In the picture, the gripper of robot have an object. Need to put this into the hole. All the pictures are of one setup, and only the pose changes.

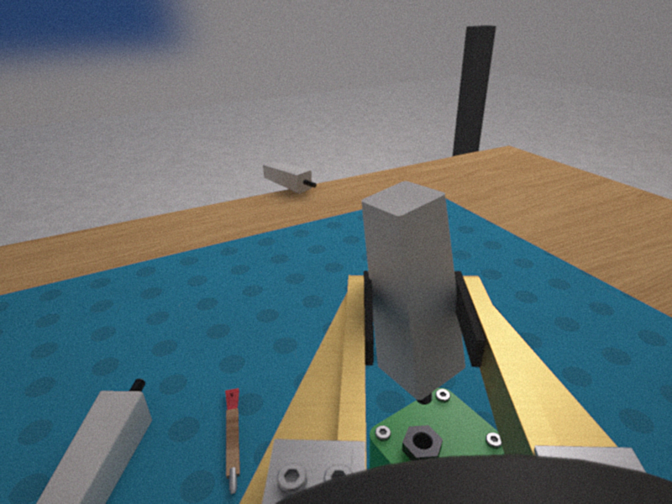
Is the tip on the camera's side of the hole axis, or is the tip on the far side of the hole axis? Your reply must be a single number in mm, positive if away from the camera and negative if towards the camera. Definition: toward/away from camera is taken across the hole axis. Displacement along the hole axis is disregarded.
-2.1
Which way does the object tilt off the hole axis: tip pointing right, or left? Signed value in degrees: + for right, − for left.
8.3
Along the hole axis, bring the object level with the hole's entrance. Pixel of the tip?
(419, 444)

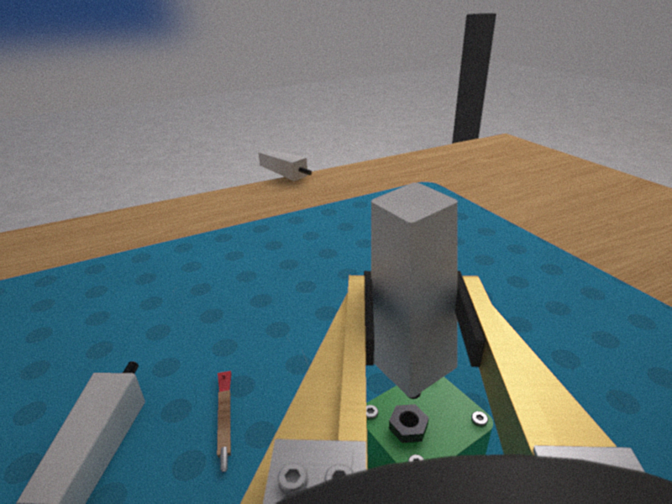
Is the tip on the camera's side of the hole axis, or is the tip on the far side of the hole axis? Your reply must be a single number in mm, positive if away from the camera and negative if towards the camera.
-4.0
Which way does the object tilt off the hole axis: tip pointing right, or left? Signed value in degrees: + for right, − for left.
3.3
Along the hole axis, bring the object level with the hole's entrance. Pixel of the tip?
(409, 427)
